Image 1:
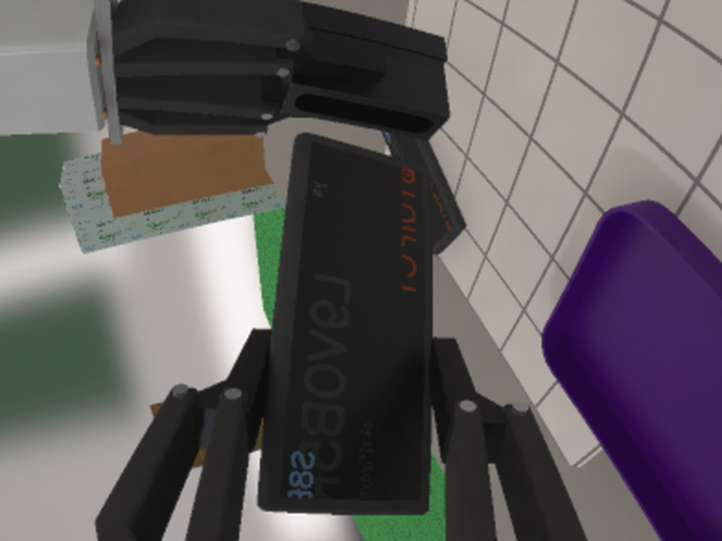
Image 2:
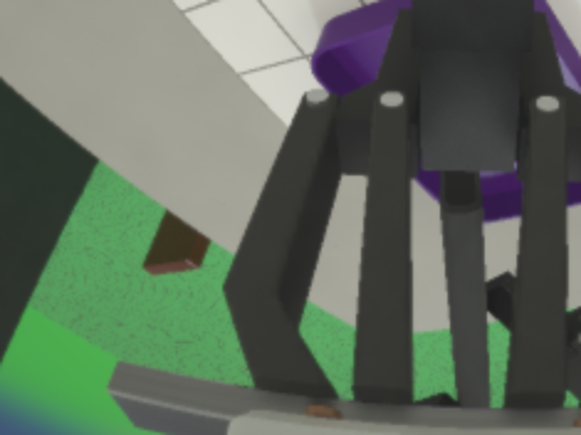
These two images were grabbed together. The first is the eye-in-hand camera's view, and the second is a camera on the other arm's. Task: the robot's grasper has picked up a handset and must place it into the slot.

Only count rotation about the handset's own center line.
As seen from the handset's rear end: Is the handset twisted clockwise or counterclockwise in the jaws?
Clockwise
